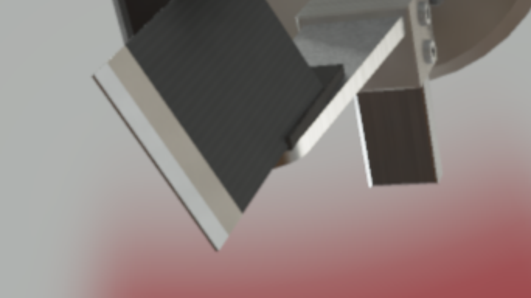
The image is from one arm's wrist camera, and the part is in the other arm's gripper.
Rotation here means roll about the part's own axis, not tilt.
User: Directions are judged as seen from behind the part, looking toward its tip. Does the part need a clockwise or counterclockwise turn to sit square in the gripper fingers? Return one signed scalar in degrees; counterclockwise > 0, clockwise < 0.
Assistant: 23
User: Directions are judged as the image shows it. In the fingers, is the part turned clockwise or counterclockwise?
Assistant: counterclockwise
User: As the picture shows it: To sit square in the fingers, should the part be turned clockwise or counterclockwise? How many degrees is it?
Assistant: 23 degrees clockwise
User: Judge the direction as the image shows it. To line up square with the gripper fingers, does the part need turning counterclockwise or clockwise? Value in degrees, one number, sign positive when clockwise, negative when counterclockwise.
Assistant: 23
